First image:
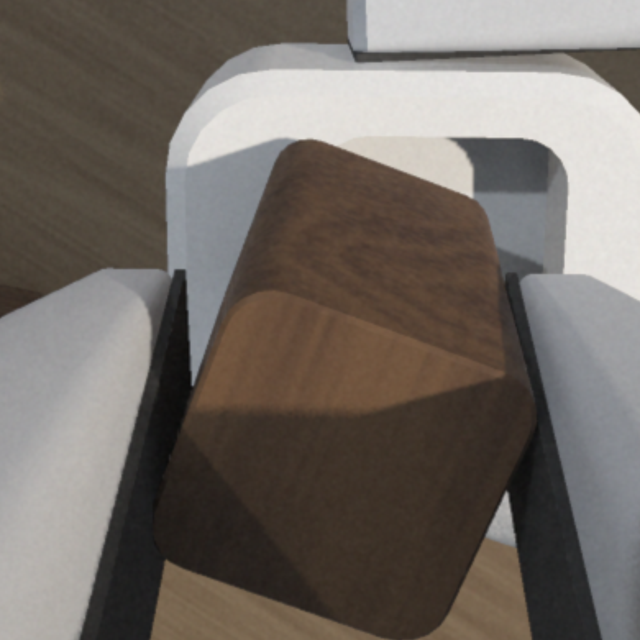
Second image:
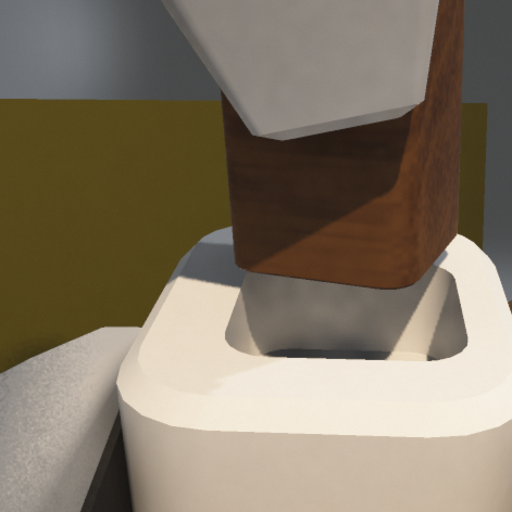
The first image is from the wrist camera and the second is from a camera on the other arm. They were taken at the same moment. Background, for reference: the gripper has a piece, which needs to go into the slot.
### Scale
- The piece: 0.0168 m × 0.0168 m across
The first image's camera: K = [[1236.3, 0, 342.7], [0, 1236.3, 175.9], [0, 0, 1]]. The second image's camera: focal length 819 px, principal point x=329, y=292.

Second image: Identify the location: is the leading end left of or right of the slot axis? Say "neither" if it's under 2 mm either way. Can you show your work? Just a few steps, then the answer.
Leading end at x=350, y=248, slot at x=348, y=303
Gap along the axis ≈ 2.4 mm
Pushed straight in, it lands at x=349, y=272
Its miss has a component of 1.3 px right
Scale that way ≈ 11.27 px/mm
Offset = 1.3 / 11.27 = 0.1 mm
Answer: neither
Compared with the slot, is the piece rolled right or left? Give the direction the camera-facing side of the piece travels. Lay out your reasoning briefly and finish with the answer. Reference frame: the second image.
Across its leading end, its midline runs from x=267, y=239 to x=439, y=258
Matched to the slot, that would run from x=258, y=249 to x=442, y=247
So it's rolled about 20° left
Answer: Left
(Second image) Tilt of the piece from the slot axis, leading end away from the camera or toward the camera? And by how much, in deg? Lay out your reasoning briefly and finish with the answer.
Leading end at x=350, y=248
10 mm back along its center line: x=347, y=140
If it were straight, that would be at x=351, y=140
The difference has a component of 0.8 px away from the camera
At about 2.9 px/mm, that's 0.8 / 2.9 = 0.3 mm
Its back end leans asin(0.3 / 10) = 2° that way, so its leading end points toward the camera
Answer: 2° toward
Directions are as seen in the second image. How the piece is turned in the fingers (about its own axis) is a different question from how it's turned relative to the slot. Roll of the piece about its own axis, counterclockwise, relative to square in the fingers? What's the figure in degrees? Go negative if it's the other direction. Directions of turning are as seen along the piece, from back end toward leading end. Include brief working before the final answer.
Across its leading end, its midline runs from x=267, y=239 to x=439, y=258
Square in the fingers, that would run from x=258, y=249 to x=442, y=247
So it's rolled about 20° clockwise
Answer: -20
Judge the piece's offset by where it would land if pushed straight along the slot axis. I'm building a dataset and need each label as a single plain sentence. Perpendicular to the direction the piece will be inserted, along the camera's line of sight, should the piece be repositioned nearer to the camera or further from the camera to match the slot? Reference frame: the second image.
It should be repositioned nearer to the camera.
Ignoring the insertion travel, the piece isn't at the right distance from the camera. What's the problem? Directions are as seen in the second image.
It's too far from the camera.
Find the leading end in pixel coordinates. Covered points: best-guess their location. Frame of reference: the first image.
x=354, y=267
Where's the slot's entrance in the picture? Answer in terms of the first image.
x=440, y=257
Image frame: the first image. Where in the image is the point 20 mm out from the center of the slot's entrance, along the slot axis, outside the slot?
x=463, y=357
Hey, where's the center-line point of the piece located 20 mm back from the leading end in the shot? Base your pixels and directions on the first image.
x=345, y=383
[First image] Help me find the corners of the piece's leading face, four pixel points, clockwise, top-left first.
x=287, y=126, x=500, y=207, x=416, y=399, x=212, y=325
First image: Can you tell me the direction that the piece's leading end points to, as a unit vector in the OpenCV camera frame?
[0.03, -0.28, 0.96]
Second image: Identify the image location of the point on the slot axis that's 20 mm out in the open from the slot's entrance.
x=351, y=63
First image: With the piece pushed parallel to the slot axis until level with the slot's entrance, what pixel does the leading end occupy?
x=354, y=257
